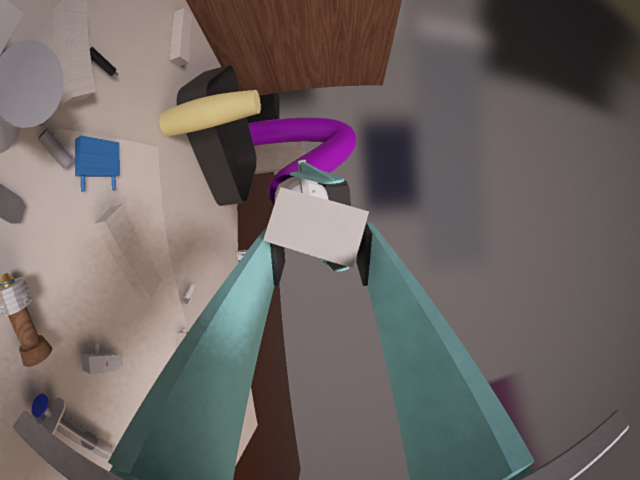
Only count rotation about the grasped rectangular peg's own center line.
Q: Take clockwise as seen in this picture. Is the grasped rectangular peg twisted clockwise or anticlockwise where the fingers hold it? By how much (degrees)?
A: clockwise, 17 degrees
